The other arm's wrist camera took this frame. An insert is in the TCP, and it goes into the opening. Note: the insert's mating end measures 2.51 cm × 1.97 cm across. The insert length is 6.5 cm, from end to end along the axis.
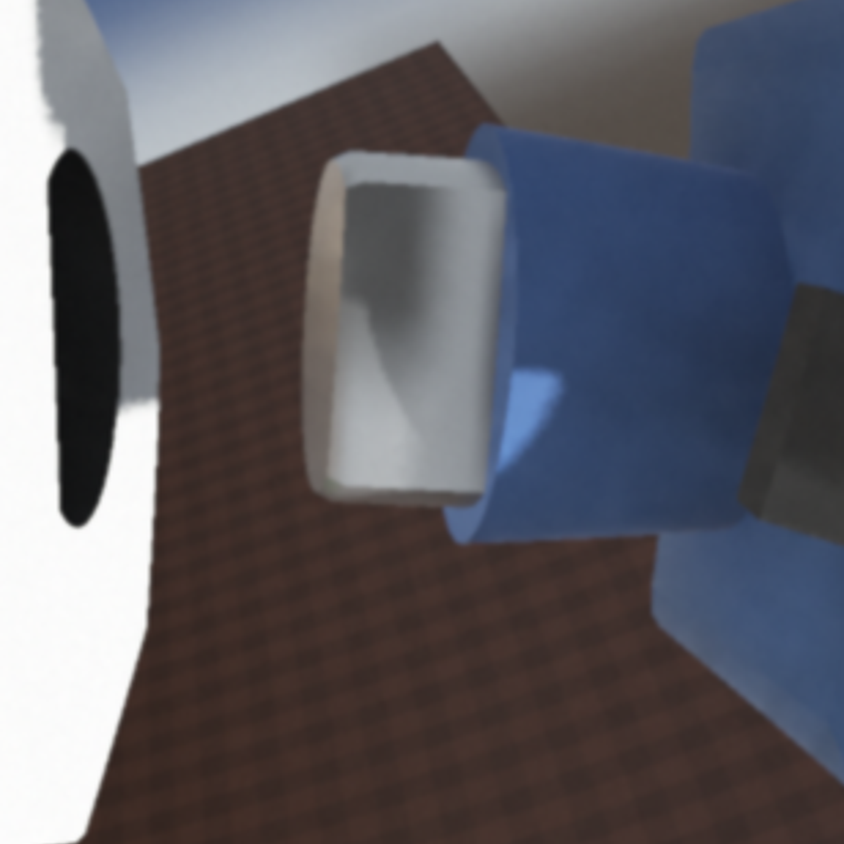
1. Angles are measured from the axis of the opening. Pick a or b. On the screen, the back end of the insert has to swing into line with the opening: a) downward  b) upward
b
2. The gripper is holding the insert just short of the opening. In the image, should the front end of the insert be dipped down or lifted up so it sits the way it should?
down
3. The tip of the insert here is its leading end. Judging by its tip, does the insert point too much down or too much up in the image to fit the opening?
up
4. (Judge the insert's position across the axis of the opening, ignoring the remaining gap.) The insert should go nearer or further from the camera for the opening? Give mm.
Nearer, 7.4 mm.
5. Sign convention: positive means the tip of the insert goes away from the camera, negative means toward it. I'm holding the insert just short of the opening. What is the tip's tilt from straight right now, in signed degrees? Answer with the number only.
-12
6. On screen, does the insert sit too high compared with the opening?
Yes
